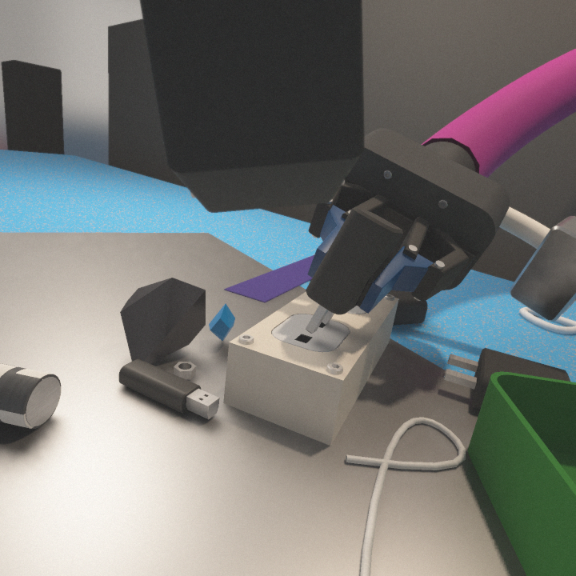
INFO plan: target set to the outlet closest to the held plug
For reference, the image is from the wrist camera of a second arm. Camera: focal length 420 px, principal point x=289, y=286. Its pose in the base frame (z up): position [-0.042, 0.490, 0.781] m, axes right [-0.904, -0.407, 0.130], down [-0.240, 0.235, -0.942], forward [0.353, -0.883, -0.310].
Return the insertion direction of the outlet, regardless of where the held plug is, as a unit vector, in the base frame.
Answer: [0.00, 0.00, -1.00]
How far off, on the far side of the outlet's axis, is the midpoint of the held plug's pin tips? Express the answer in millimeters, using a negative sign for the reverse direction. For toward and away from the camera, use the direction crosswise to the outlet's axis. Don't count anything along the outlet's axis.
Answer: 1.0
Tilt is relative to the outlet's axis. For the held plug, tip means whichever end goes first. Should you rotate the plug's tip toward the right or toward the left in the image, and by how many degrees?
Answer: Toward the right, 20°
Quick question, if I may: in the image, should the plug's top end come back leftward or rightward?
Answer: It should come back 20° leftward.
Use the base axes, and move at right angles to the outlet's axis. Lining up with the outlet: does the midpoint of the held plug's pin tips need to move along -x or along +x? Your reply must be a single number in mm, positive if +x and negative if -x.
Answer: 1.8
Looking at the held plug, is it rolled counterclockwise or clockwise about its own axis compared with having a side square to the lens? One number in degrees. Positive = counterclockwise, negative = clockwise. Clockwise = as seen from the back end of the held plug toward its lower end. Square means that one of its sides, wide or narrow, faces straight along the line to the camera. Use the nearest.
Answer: -9
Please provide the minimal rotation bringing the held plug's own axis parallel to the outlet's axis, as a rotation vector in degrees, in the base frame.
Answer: [-8, 19, 0]
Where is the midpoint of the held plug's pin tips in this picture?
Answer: x=317, y=326
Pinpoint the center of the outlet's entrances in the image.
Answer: x=312, y=330
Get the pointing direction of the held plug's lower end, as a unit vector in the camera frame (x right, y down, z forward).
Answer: [-0.47, 0.84, 0.28]
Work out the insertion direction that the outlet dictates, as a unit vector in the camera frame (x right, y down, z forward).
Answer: [-0.13, 0.94, 0.31]
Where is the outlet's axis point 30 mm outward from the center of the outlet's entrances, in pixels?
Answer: x=321, y=273
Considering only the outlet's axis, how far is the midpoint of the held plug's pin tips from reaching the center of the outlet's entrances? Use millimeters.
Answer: 2.5 mm
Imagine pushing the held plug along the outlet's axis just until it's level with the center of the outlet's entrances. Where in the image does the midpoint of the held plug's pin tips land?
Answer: x=316, y=330
